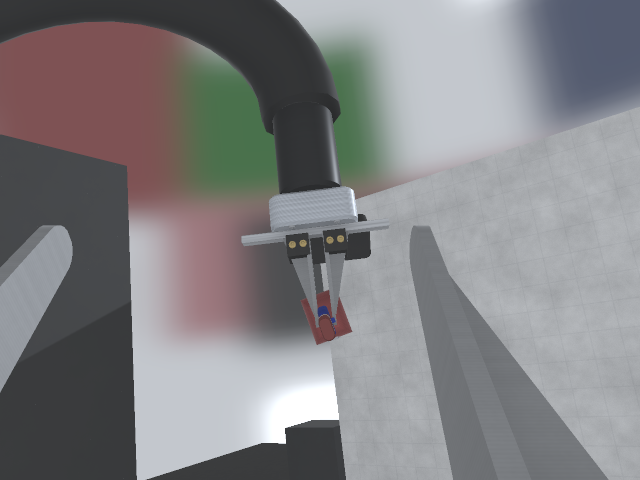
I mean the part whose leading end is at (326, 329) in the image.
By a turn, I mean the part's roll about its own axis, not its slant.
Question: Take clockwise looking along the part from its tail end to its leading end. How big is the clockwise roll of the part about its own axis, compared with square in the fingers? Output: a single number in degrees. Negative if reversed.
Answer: 14
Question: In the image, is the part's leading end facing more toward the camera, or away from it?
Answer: Toward
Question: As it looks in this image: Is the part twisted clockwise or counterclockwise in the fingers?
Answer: Counterclockwise
